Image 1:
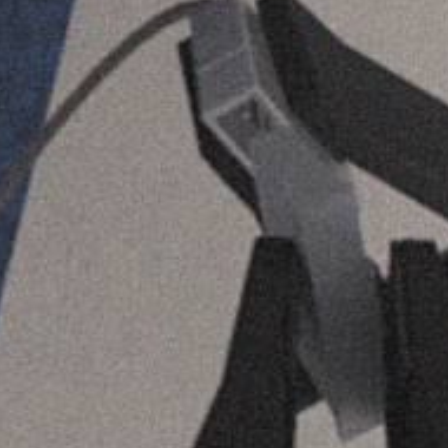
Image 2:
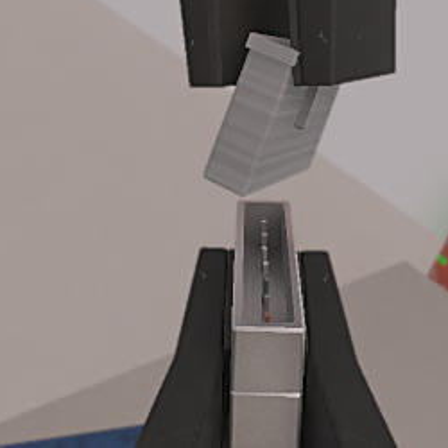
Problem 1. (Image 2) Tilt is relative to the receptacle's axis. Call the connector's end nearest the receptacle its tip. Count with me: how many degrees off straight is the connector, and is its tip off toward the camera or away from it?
11 degrees, toward the camera.
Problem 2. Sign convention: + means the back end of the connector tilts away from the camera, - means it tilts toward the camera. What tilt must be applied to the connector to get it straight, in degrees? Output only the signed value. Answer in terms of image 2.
-11
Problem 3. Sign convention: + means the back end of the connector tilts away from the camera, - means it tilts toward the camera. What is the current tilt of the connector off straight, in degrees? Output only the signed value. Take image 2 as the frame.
+11
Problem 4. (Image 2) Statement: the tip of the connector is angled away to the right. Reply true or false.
false
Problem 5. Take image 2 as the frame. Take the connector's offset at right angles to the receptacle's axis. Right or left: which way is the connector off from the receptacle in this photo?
It's off to the left.
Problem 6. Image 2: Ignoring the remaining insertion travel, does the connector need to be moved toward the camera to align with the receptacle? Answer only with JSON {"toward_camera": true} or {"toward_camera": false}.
{"toward_camera": true}
